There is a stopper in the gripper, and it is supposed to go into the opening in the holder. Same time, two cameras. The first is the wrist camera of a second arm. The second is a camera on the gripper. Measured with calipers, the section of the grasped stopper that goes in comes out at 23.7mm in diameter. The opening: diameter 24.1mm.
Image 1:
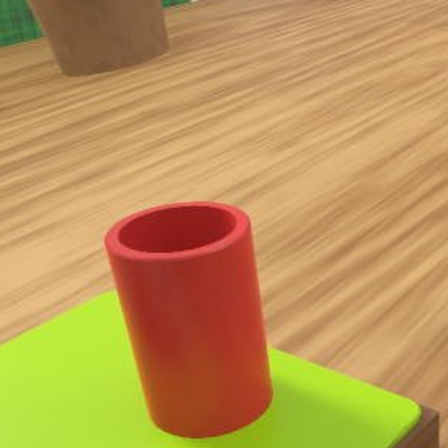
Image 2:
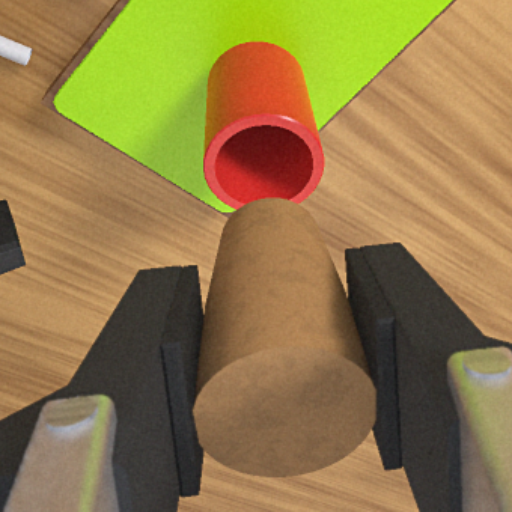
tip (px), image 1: [116, 60]
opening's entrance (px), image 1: [178, 227]
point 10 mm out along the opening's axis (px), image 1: [168, 179]
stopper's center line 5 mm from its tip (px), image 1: [106, 29]
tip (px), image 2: [270, 240]
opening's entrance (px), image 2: [264, 167]
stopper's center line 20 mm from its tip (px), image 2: [276, 309]
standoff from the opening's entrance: 32.3 mm
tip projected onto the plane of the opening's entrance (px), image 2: [262, 150]
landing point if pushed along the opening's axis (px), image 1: [152, 230]
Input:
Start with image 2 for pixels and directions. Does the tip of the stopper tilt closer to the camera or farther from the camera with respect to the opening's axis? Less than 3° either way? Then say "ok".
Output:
farther
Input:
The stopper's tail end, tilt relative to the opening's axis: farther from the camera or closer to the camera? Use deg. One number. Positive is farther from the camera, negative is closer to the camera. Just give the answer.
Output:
-6
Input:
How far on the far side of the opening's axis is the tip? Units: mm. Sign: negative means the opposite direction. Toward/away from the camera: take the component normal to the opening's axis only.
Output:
-5.0
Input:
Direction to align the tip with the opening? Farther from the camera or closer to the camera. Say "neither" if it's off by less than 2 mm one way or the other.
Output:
farther
